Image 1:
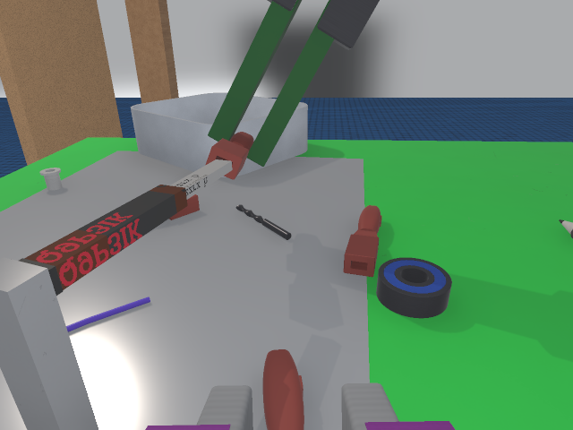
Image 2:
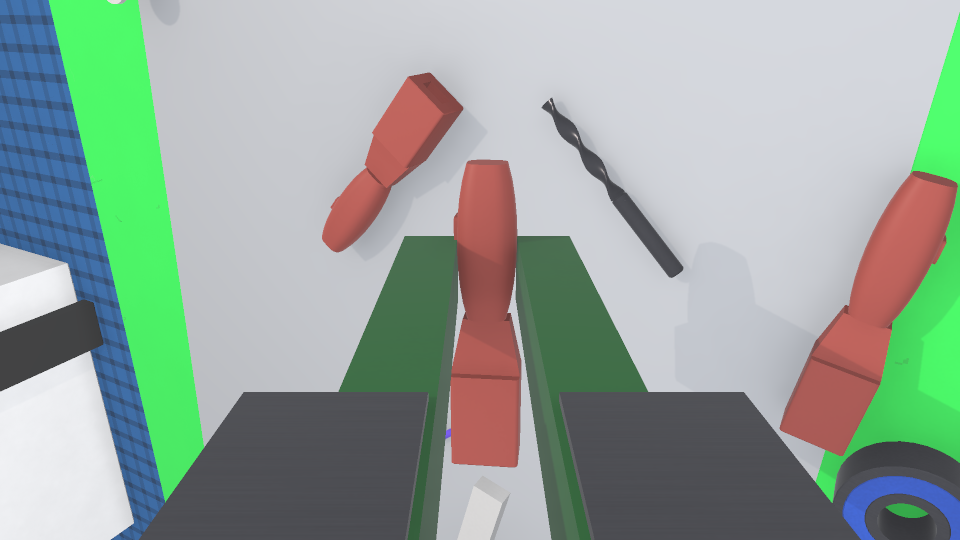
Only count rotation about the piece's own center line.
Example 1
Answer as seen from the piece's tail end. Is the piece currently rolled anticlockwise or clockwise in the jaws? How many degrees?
clockwise, 6°
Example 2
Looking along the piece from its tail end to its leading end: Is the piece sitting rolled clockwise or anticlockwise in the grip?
clockwise
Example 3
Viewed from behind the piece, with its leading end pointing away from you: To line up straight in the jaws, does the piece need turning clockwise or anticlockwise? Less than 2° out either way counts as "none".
anticlockwise
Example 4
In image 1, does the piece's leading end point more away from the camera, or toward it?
toward
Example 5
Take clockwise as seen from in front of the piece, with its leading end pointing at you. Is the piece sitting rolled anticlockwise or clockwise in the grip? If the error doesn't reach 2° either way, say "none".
anticlockwise
